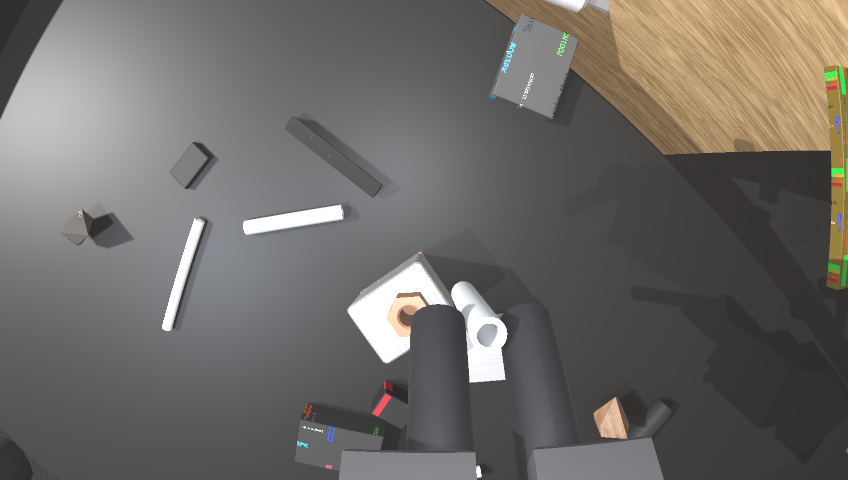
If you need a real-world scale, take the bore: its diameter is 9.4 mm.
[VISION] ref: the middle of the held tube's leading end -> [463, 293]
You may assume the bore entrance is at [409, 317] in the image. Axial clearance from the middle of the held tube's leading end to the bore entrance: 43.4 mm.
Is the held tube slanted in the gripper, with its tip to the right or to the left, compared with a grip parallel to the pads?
left

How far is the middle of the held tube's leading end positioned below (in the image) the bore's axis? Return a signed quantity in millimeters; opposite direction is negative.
-18.2

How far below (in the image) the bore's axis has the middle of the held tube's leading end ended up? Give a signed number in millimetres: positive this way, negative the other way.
-18.2

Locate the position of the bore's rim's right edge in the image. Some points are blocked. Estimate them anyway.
[419, 317]

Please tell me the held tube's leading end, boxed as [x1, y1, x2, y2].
[451, 281, 475, 305]

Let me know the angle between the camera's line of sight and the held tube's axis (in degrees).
11

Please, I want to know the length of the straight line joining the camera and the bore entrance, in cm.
21.0 cm

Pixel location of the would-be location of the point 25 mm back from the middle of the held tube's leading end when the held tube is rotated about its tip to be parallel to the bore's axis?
[469, 307]
